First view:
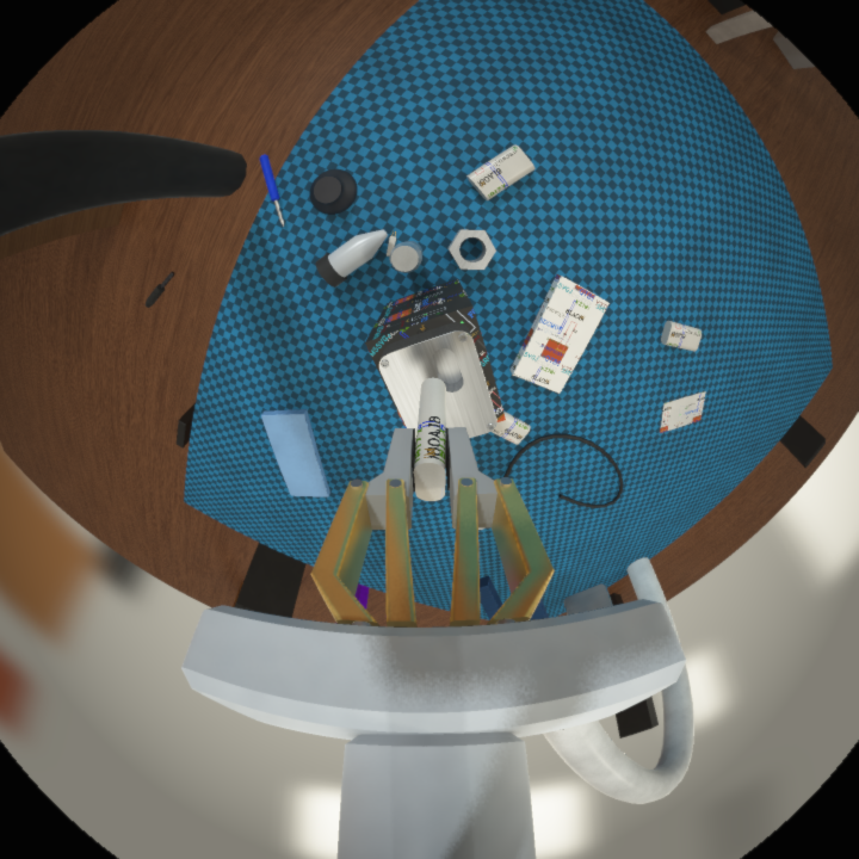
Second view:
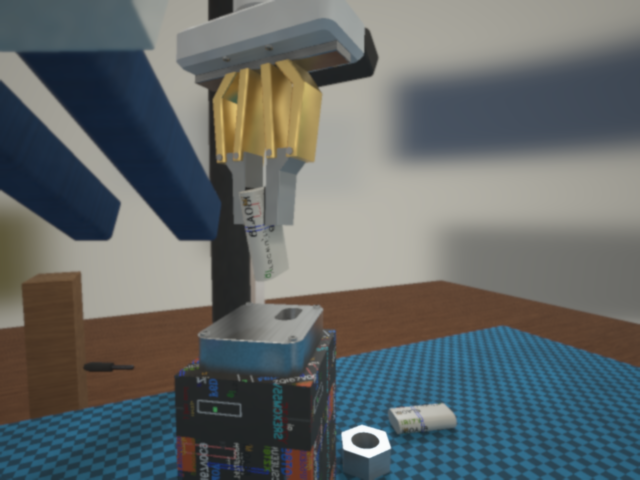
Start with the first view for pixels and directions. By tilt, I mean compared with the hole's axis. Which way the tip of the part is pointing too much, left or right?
It points too much to the right.
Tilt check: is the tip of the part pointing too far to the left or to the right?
right
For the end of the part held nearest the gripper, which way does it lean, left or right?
left
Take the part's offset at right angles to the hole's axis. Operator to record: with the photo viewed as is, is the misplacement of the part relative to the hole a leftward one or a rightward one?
Leftward
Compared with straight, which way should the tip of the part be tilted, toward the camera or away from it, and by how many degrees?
Away from the camera, 11°
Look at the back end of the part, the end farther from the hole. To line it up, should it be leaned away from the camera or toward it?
Toward it
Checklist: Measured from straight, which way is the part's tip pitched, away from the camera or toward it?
The tip is pitched 11° toward the camera.
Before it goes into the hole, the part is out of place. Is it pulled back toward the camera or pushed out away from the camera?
Pushed out
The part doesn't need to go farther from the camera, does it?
No, it doesn't.
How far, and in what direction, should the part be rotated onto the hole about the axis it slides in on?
19 degrees counterclockwise
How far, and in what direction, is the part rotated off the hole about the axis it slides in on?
19 degrees clockwise
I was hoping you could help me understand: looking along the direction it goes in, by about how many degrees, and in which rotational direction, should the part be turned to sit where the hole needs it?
19° counterclockwise
